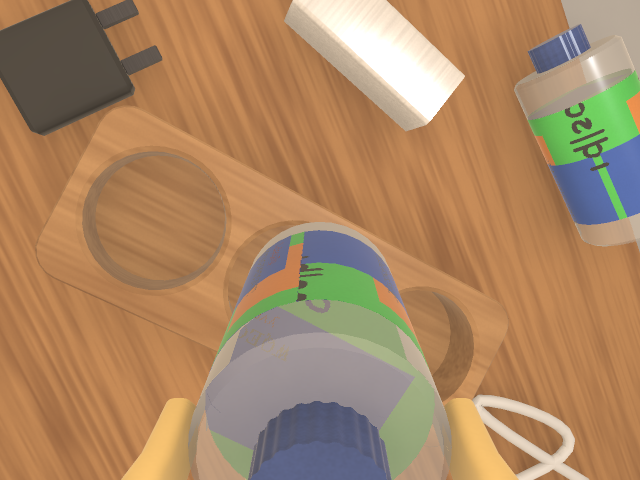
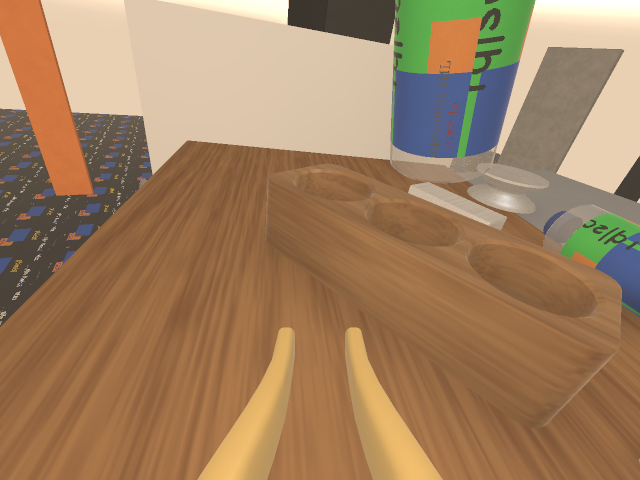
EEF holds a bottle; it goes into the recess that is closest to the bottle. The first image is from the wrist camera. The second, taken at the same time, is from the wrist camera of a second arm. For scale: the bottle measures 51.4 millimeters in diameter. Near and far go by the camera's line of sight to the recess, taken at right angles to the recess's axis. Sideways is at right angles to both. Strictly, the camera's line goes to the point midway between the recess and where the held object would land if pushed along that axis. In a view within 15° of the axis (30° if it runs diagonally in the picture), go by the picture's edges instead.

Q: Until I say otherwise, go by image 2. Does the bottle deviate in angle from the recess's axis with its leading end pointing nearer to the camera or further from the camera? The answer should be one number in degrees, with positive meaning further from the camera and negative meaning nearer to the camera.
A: +12

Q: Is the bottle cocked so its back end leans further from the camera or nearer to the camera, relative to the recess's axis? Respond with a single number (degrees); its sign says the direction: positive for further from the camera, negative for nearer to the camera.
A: -12

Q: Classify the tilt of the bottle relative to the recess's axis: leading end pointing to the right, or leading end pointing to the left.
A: right

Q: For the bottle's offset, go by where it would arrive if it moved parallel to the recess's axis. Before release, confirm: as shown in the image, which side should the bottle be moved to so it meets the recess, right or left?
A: Left

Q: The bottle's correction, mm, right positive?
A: -3.2 mm

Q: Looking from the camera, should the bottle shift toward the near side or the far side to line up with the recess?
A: Near side
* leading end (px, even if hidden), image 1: (319, 291)
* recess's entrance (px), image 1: (294, 290)
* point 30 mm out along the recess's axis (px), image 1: (307, 305)
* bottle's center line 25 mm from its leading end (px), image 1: (319, 319)
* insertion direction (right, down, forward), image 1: [-0.20, -0.08, 0.98]
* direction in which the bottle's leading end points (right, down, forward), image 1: [0.00, -0.26, 0.96]
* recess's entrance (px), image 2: (413, 219)
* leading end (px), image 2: (438, 162)
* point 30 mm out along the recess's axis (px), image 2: (429, 169)
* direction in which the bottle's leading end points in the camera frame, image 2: [0.11, 0.78, 0.62]
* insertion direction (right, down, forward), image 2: [-0.13, 0.85, 0.51]
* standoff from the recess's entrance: 33.1 mm
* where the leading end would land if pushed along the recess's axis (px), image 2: (420, 216)
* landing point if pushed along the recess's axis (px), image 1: (304, 277)
